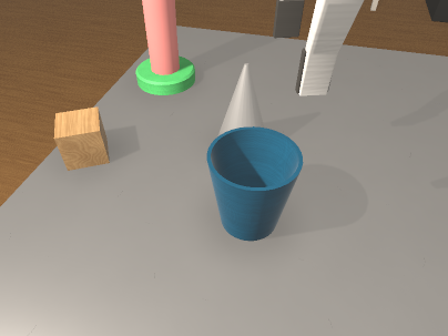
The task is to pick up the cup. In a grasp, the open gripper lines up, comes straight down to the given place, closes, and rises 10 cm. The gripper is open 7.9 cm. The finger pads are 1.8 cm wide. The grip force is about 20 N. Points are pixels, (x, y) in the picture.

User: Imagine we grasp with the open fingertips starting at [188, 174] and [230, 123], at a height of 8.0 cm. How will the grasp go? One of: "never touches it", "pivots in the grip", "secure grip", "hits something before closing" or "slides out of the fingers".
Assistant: slides out of the fingers
